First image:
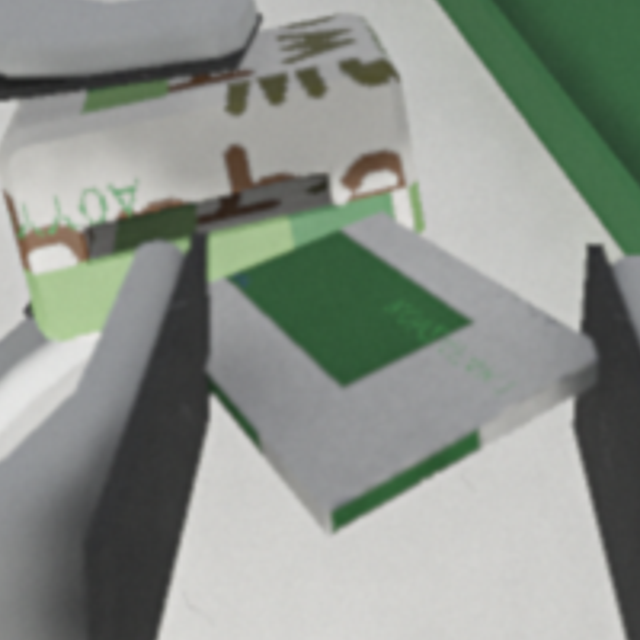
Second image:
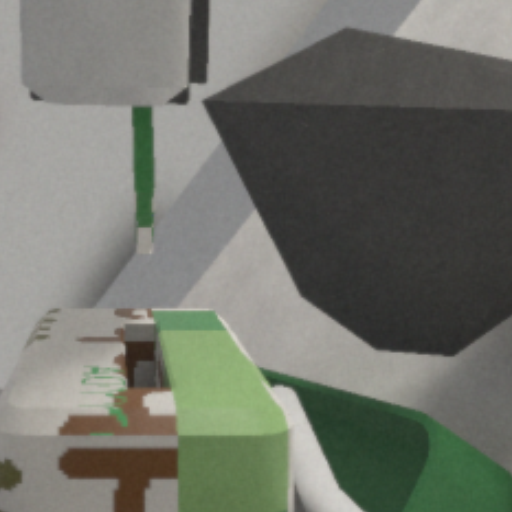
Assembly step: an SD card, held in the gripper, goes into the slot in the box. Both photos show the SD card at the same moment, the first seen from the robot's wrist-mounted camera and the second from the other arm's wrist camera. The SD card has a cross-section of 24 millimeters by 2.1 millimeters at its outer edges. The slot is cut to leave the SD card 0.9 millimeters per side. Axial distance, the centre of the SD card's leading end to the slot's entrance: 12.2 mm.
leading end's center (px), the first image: (275, 265)
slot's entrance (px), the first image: (210, 216)
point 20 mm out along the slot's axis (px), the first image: (214, 323)
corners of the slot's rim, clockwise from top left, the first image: (81, 227), (328, 172), (335, 205), (90, 262)
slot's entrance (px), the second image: (143, 348)
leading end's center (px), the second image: (144, 227)
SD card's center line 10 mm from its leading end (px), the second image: (142, 146)
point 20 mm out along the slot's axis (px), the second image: (143, 158)
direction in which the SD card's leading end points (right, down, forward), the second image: [0.01, 0.93, -0.36]
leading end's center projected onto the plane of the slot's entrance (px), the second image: (144, 335)
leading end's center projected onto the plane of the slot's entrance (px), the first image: (266, 206)
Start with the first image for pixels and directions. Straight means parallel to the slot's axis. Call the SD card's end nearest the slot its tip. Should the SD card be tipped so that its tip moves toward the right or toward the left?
Its tip should move toward the right.
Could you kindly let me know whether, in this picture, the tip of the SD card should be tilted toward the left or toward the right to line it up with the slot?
The tip should be tilted toward the right.
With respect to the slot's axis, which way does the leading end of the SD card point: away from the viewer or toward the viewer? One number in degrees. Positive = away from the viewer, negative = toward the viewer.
+3
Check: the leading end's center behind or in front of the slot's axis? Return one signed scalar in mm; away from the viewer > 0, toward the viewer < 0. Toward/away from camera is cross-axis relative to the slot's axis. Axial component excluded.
-0.3
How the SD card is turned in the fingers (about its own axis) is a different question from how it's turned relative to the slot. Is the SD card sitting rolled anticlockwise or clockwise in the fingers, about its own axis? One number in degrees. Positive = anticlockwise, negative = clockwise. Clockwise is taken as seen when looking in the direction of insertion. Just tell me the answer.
+11
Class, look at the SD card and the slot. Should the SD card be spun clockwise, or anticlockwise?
anticlockwise
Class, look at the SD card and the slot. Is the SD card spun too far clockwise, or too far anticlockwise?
clockwise
